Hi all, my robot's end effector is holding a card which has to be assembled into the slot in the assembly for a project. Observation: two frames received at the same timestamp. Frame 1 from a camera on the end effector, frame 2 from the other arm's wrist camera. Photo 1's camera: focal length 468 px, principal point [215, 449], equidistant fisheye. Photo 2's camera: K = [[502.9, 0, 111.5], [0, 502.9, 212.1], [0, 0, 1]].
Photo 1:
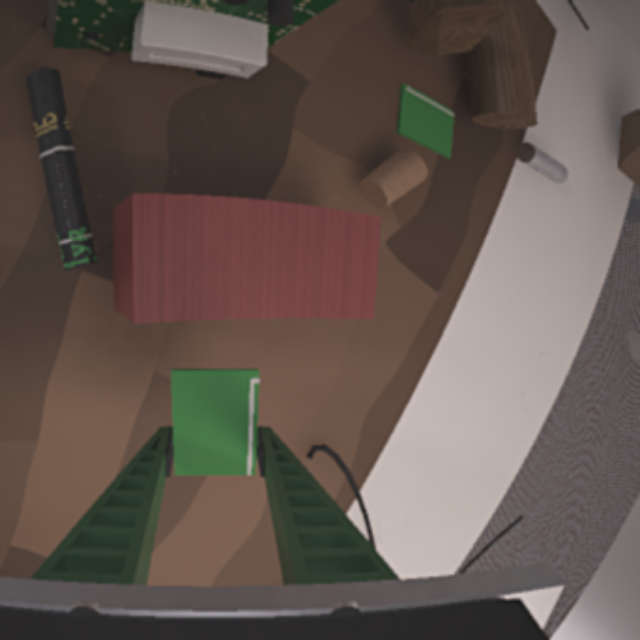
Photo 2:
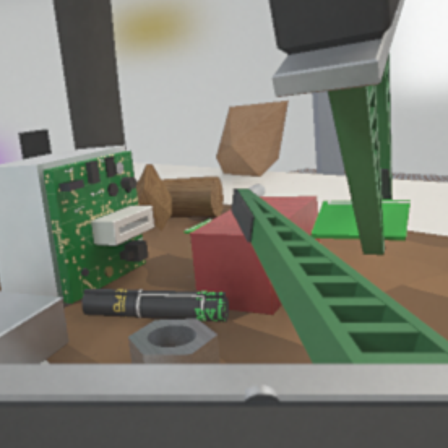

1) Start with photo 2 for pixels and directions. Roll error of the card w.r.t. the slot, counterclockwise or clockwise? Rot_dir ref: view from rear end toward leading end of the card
Counterclockwise

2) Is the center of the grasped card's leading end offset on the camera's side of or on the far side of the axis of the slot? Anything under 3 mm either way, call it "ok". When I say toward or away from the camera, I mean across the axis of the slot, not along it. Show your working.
Photo 2: leading end at [317, 218], slot at [135, 224]
Photo 1: leading end at [215, 369], slot at [198, 61]
Let g be the gap along the axis, d the offset away from photo 2's camera, and s the offset downward in photo 2
s ≈ -4.9 mm
In photo 2 it looks 74.0 mm out along the axis: 0.81 g + 0.59 d + 0.01 s = 74.0
In photo 1 it looks 8.9 mm across the axis (right is positive): 0.85 d - 0.53 s = 8.9
Solving: g = 86.0 mm, d = 7.4 mm
Final answer: Far side

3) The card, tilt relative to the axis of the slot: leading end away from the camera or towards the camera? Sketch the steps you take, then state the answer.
If it were straight, the card would be seen about 74° from end-on
It's seen about 77° from end-on
Its rear end leans 77 - 74 = 3° away from the camera, so its leading end points towards the camera
Final answer: Towards
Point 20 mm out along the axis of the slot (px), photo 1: [194, 126]
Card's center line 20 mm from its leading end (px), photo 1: [215, 437]
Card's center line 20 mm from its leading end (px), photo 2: [372, 219]
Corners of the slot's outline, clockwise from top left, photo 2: [119, 228], [148, 215], [149, 221], [120, 234]
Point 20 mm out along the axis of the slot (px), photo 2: [169, 226]
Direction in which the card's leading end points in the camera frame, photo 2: [-0.82, 0.00, 0.58]
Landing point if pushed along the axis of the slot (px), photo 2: [143, 215]
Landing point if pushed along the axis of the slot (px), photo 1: [232, 63]
